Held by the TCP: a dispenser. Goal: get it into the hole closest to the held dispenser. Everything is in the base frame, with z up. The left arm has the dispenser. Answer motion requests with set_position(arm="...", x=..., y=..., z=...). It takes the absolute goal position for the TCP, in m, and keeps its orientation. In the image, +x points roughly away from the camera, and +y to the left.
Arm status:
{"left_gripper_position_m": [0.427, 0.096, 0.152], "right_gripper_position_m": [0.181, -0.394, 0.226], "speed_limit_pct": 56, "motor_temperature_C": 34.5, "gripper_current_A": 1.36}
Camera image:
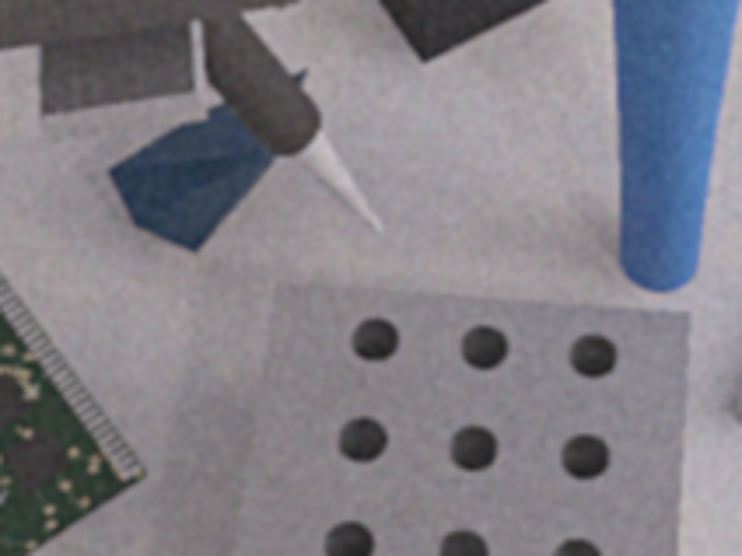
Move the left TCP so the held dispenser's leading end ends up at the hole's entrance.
set_position(arm="left", x=0.428, y=0.098, z=0.114)
